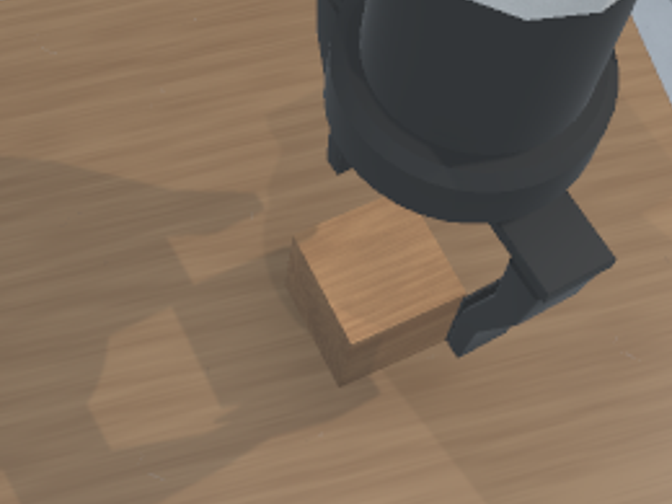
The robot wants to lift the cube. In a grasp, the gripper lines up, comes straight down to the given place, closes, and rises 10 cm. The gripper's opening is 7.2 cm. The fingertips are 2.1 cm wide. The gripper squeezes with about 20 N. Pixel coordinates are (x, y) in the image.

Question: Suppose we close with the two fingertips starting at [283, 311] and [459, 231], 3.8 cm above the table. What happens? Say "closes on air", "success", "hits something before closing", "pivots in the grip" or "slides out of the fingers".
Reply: success
